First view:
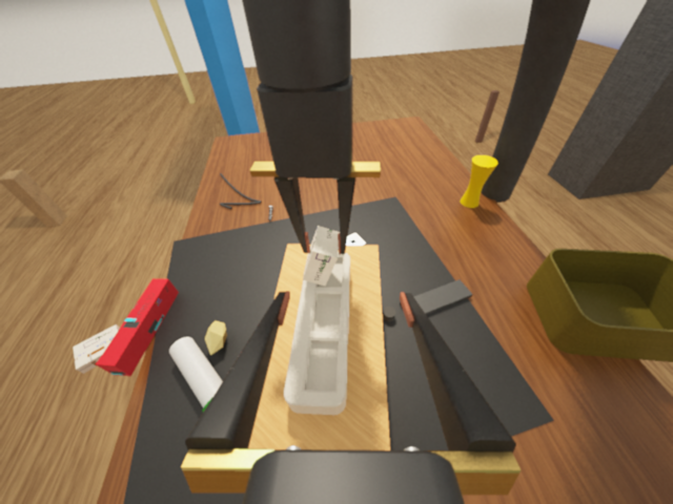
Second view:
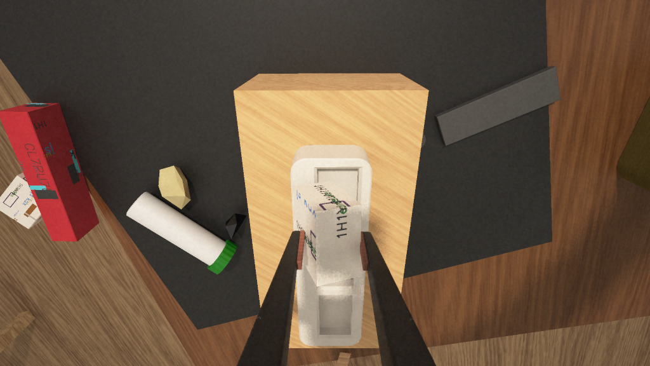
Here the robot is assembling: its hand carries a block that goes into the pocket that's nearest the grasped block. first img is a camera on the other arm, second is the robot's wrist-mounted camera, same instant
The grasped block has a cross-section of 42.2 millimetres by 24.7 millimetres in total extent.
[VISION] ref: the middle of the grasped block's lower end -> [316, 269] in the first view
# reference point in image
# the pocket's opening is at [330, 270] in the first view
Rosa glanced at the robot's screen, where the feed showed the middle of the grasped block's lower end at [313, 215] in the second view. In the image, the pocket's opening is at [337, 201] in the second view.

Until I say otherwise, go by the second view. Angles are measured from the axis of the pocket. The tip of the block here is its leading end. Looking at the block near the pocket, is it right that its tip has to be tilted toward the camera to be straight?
Yes
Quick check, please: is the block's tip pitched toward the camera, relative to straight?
No
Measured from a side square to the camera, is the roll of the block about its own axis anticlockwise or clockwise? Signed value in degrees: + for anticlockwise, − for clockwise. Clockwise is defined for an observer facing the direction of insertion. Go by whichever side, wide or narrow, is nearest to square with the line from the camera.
-34
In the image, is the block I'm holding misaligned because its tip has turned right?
No
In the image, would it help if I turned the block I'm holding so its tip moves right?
Yes
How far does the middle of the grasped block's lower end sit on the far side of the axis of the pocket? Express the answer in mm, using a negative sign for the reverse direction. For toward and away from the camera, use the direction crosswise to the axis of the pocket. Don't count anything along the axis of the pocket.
5.6
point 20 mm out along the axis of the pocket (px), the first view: [329, 258]
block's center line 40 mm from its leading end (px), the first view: [326, 242]
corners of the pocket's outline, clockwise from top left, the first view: [321, 255], [343, 255], [341, 286], [317, 285]
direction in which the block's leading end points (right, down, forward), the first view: [-0.32, 0.72, 0.61]
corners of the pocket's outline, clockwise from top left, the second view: [317, 169], [359, 169], [356, 229], [317, 229]
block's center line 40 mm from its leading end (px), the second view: [337, 245]
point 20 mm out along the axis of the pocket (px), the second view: [338, 217]
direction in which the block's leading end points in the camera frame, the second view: [-0.35, -0.29, 0.89]
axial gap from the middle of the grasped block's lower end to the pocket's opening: 8.1 mm
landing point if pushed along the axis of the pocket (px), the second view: [313, 208]
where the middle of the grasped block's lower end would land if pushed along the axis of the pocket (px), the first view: [316, 273]
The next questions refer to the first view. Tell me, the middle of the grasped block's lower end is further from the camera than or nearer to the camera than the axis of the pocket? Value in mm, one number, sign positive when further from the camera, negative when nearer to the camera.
-2.8
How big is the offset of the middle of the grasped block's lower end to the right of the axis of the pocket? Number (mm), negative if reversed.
-16.2
